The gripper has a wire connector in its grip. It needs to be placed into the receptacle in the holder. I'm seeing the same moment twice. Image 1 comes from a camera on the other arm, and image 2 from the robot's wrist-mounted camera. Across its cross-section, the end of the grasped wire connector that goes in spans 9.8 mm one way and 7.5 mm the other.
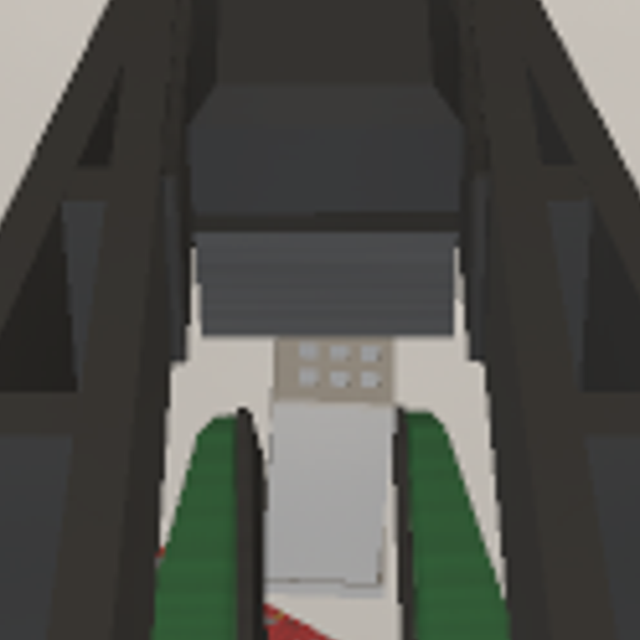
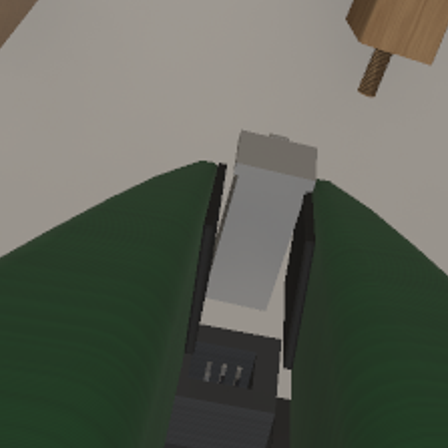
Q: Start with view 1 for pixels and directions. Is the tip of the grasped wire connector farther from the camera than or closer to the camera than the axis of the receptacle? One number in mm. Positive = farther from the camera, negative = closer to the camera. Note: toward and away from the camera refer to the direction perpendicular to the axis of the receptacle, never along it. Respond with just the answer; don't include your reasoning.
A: +1.2

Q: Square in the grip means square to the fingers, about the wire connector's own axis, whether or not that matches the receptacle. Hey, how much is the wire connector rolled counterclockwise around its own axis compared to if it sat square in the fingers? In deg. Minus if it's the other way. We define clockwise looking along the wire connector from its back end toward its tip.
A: +1

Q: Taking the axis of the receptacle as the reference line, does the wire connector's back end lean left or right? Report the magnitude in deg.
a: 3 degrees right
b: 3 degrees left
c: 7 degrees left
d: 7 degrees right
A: b

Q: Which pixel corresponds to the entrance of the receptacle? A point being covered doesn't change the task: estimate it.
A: (326, 247)

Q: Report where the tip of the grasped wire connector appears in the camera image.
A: (334, 365)

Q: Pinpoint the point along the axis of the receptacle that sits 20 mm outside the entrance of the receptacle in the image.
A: (328, 410)

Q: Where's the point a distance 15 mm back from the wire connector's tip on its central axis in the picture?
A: (325, 475)

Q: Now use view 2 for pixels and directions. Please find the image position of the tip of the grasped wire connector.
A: (236, 288)

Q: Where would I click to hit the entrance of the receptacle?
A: (222, 364)

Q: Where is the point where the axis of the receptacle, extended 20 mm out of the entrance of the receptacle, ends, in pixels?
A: (243, 275)

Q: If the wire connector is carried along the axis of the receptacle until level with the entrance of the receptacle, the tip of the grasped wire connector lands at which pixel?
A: (220, 358)

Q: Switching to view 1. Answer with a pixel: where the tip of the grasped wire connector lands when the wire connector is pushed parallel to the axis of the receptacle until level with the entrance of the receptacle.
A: (333, 234)

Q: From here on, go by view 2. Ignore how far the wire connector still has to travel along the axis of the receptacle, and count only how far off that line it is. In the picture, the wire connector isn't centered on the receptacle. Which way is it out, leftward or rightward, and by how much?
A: Leftward, 0.7 mm

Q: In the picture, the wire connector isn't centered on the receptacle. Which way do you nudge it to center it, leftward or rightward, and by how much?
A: Rightward, 0.7 mm

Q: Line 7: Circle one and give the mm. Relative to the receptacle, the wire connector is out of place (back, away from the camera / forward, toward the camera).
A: Back, away from the camera, 1.2 mm

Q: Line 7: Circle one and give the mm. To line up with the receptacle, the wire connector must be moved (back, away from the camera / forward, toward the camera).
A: Forward, toward the camera, 1.2 mm

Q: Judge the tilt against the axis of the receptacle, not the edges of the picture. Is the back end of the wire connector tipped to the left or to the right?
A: right

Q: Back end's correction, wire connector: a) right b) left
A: b
